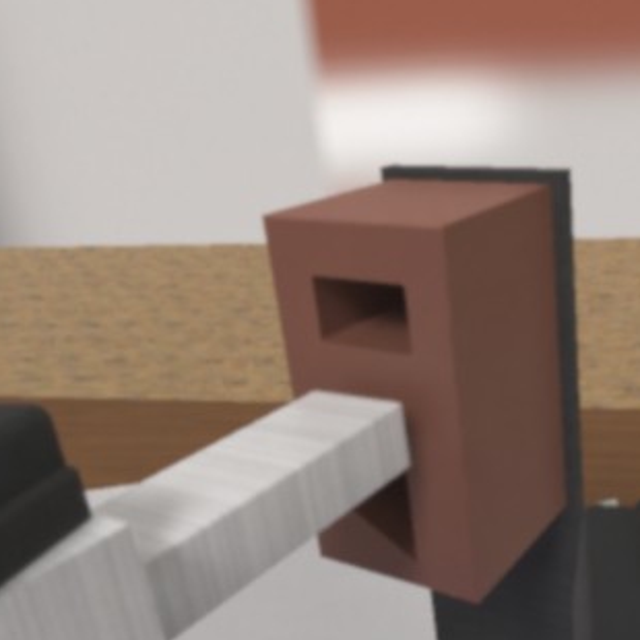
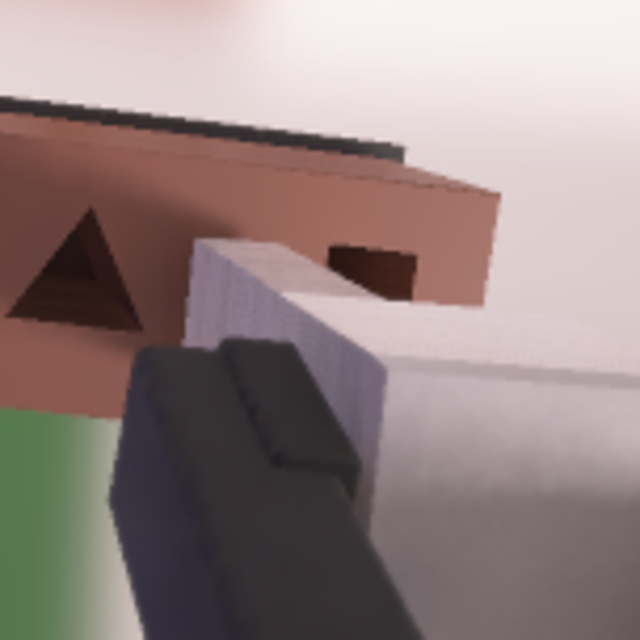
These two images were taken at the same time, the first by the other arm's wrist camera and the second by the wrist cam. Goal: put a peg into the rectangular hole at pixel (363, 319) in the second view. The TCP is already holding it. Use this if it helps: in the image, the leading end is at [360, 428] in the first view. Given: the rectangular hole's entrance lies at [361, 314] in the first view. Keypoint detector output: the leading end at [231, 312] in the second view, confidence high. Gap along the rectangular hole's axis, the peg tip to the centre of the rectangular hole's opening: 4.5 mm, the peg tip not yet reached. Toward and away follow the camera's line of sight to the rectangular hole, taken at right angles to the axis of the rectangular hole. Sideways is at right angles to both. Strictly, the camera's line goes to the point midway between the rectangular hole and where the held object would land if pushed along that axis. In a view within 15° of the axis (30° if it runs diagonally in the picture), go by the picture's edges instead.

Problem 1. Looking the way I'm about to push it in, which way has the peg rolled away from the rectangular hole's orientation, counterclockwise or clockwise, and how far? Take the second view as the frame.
Counterclockwise, 2.2°.
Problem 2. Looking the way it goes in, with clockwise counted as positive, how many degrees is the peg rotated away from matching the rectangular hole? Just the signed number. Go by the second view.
-2.2
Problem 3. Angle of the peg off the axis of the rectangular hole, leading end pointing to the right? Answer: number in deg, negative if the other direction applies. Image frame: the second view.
-0.8
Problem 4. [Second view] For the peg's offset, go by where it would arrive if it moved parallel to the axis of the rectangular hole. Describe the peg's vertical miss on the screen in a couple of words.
Too far up
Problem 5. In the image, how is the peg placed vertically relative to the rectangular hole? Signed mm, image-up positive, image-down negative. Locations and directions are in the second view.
+2.1 mm
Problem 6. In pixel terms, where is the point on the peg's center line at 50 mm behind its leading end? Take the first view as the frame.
[110, 583]
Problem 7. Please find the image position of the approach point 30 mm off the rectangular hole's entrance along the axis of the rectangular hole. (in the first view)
[229, 377]
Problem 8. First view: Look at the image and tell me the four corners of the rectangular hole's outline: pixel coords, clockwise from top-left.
[311, 275], [404, 284], [412, 355], [321, 342]
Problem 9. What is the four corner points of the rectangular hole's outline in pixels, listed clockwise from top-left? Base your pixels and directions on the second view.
[329, 243], [418, 254], [396, 395], [308, 384]
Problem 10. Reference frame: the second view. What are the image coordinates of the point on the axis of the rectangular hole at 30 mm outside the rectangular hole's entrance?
[464, 382]
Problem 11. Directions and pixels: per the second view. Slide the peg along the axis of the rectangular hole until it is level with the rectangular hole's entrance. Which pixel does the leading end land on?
[222, 304]
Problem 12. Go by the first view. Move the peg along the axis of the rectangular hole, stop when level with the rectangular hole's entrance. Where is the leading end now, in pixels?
[376, 418]
